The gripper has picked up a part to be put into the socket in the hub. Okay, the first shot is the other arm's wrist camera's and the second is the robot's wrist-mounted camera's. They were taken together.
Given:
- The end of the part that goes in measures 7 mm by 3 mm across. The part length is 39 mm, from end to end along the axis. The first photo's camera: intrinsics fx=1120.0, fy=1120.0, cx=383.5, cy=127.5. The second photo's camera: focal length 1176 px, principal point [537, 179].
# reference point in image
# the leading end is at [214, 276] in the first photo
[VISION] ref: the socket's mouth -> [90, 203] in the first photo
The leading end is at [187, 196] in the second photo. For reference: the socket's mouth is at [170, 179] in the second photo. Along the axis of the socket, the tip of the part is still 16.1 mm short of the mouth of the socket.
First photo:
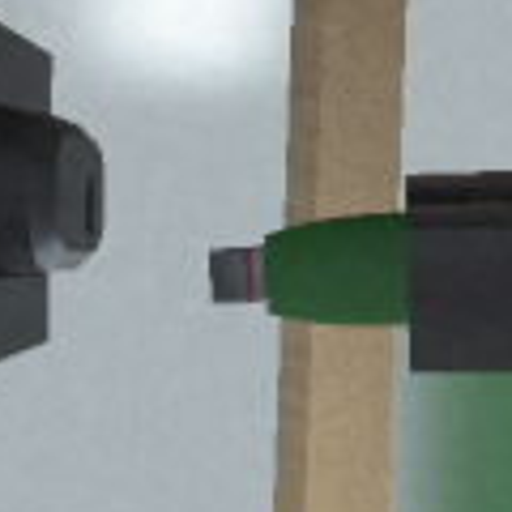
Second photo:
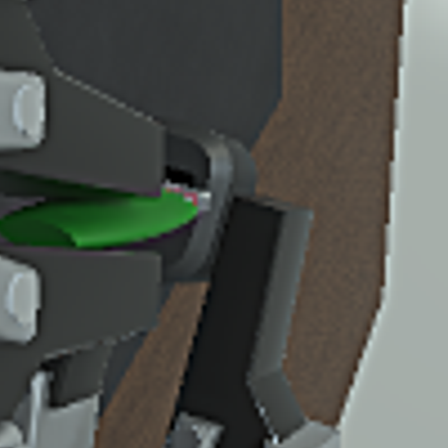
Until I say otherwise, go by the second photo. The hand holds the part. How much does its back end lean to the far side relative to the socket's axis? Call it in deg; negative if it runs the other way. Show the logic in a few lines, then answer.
Leading end at [187, 196]
30 mm back along its center line: [75, 224]
If it were straight, that would be at [94, 178]
The difference has a component of 9.6 px to the far side
At about 8.2 px/mm, that's 9.6 / 8.2 = 1.2 mm
Its back end leans asin(1.2 / 30) = 2° that way, so its leading end points to the near side
So: 2

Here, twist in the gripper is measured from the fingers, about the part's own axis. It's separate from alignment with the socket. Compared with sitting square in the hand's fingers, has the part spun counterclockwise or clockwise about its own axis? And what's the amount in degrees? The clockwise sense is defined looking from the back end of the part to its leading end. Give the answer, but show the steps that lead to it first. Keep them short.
Across its leading end, its midline runs from [185, 207] to [189, 186]
Square in the fingers, that would run from [187, 207] to [186, 186]
So it's rolled about 15° clockwise
So: Clockwise, 15°

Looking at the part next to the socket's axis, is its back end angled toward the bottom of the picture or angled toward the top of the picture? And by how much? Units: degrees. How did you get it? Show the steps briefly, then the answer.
Leading end at [187, 196]
30 mm back along its center line: [75, 224]
If it were straight, that would be at [94, 178]
The difference has a component of 49.2 px toward the bottom of the picture
At about 8.54 px/mm, that's 49.2 / 8.54 = 5.8 mm
Its back end leans asin(5.8 / 30) = 11° that way, so its leading end points toward the top of the picture
So: Down, 11°

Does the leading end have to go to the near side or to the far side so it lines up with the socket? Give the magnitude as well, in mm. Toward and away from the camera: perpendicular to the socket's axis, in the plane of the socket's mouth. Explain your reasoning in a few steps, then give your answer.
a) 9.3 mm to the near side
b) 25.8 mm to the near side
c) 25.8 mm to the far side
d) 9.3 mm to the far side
The second photo: leading end at [187, 196], socket at [170, 179]
The first photo: leading end at [214, 276], socket at [90, 203]
Let g be the gap along the axis, d the offset away from the second photo's camera, and s the offset downward in the second photo
s ≈ 2.1 mm
In the second photo it looks -2.7 mm out along the axis: 0.37 g + 0.93 d - 0.01 s = -2.7
In the first photo it looks 15.0 mm out along the axis: 0.96 g - 0.01 d - 0.27 s = 15.0
Solving: g = 16.1 mm, d = -9.3 mm
So: d

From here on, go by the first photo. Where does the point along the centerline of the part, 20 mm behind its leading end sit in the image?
[368, 270]

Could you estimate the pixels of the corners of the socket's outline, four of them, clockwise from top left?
[86, 172], [94, 174], [94, 234], [85, 233]

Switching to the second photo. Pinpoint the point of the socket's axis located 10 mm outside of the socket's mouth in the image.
[145, 173]

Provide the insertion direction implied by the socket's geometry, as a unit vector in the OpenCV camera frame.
[0.07, 0.09, 0.99]

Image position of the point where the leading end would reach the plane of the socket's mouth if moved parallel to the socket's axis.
[224, 204]

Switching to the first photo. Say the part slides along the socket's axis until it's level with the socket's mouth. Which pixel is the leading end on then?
[86, 278]

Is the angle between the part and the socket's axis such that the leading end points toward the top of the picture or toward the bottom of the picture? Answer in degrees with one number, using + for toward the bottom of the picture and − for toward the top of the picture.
2
